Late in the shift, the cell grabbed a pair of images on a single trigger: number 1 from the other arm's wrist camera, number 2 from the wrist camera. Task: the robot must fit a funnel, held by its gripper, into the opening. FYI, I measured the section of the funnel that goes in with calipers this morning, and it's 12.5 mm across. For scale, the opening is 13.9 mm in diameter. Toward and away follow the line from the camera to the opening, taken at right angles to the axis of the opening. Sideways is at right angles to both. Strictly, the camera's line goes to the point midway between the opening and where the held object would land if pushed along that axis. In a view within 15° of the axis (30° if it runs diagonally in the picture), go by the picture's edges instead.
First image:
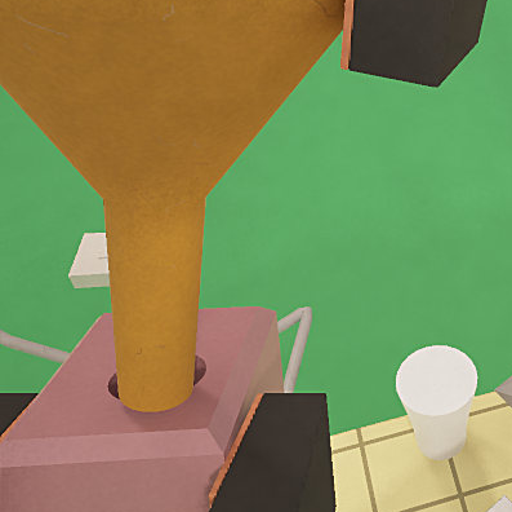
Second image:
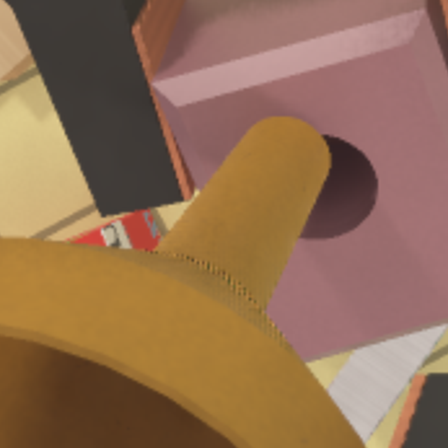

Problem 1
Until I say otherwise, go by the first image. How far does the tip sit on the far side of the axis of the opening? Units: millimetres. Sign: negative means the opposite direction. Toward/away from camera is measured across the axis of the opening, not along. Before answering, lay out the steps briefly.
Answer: The first image: tip at (156, 389), opening at (158, 375)
The second image: tip at (285, 156), opening at (315, 187)
Let g be the gap along the axis, d the offset away from the first image's camera, and s the offset to the right in the first image
s ≈ -0.5 mm
In the first image it looks -1.8 mm out along the axis: 0.87 g + 0.49 d = -1.8
In the second image it looks -3.8 mm across the axis (right is positive): 0.75 d - 0.66 s = -3.8
Solving: g = 1.0 mm, d = -5.5 mm
=> -5.5

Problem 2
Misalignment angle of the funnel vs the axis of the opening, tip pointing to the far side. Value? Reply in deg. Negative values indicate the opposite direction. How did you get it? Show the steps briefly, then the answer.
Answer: If it were straight, the funnel would be seen about 60° from end-on
It's seen about 53° from end-on
Its tail end leans 60 - 53 = 7° to the near side, so its tip points to the far side
=> 7

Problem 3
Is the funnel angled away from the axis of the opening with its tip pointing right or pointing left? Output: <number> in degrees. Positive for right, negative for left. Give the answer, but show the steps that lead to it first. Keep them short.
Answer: Tip at (156, 389)
50 mm back along its center line: (155, 56)
If it were straight, that would be at (104, 45)
The difference has a component of 47.5 px right
At about 8.74 px/mm, that's 47.5 / 8.74 = 5.4 mm
Its tail end leans asin(5.4 / 50) = 6° that way, so its tip points left
=> -6

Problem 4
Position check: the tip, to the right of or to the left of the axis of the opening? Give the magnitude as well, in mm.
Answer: Left, 0.5 mm
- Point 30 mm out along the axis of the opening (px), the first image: (129, 188)
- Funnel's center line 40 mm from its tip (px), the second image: (157, 366)
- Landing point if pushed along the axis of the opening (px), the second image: (286, 151)
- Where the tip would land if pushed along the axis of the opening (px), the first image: (157, 395)

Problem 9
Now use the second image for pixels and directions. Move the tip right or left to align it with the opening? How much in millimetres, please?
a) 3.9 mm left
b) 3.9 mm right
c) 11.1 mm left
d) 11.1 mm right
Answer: b
